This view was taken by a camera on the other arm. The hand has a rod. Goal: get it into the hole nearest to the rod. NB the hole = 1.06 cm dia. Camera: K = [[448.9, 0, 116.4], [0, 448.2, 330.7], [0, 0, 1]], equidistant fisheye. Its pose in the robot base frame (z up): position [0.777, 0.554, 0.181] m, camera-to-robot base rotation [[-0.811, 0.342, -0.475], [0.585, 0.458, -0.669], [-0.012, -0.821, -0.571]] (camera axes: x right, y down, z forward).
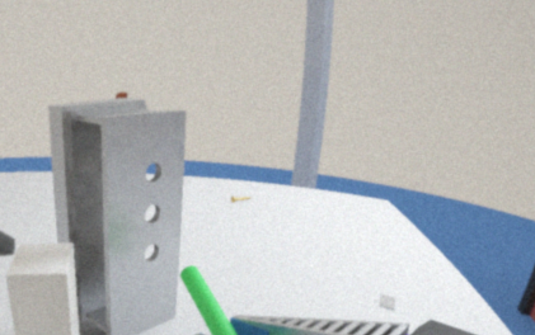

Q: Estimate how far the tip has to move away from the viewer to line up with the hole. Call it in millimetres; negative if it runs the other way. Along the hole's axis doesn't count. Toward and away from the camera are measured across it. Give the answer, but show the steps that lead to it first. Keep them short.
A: Tip at (188, 271), hole at (151, 252)
Gap along the axis ≈ 28.2 mm
Pushed straight in, it lands at (153, 252)
Its miss has a component of 1.4 px away from the viewer
Scale that way ≈ 1.23 px/mm
Offset = 1.4 / 1.23 = 1.1 mm
Final answer: -1.1
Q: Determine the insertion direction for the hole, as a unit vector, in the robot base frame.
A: [0.00, -1.00, 0.00]
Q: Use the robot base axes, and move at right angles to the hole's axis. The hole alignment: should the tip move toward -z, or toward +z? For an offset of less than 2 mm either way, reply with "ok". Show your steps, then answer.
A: Move toward the bottom of the picture ≈ 0.4 mm, along [0.58, 0.00, -0.81]
Move away from the viewer ≈ -1.1 mm, along [-0.81, 0.00, -0.58]
z: 0.4 × -0.81 + -1.1 × -0.58 = 0.3 mm
Final answer: ok
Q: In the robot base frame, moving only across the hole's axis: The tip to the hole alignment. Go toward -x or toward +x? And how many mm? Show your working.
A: Move toward the bottom of the picture ≈ 0.4 mm, along [0.58, 0.00, -0.81]
Move away from the viewer ≈ -1.1 mm, along [-0.81, 0.00, -0.58]
x: 0.4 × 0.58 + -1.1 × -0.81 = 1.1 mm
Final answer: +x, 1.1 mm
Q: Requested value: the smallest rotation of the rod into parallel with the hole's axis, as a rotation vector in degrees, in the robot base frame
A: [12, 0, 21]
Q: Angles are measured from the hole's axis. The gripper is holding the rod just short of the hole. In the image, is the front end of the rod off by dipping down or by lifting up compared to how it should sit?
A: up
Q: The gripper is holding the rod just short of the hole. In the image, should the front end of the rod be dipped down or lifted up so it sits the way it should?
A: down
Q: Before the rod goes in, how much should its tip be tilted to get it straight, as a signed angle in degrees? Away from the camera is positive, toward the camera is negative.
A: -10°
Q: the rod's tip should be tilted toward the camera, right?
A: yes
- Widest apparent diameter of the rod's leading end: 14 px
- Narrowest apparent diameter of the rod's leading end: 10 px
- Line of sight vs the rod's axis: 46 degrees
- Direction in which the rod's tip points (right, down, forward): [-0.25, -0.71, 0.66]
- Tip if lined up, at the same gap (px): (186, 271)
